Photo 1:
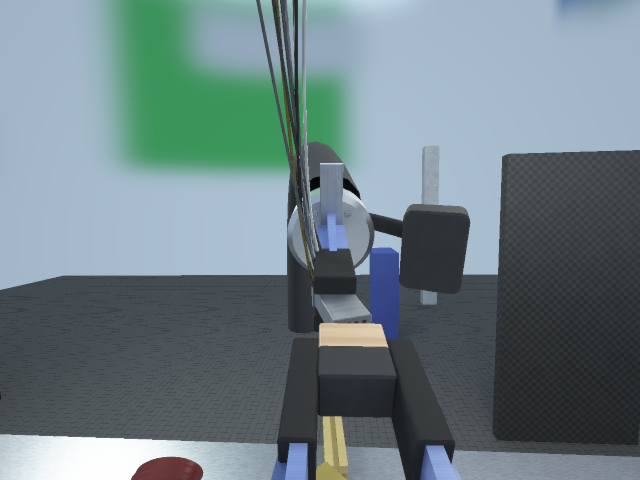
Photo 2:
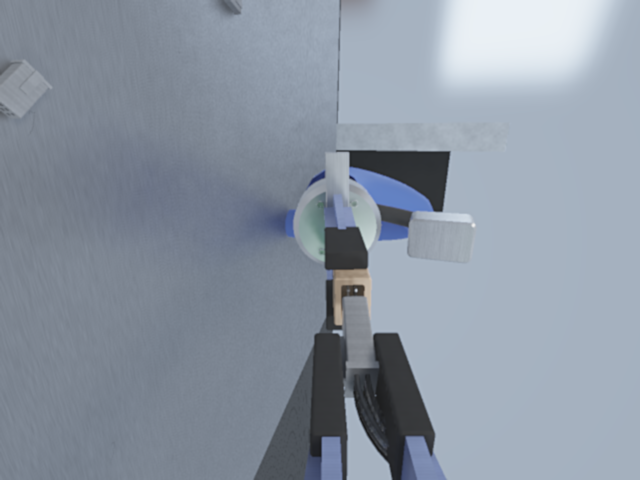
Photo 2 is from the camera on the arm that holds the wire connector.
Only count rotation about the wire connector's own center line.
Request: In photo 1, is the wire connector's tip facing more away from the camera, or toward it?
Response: toward
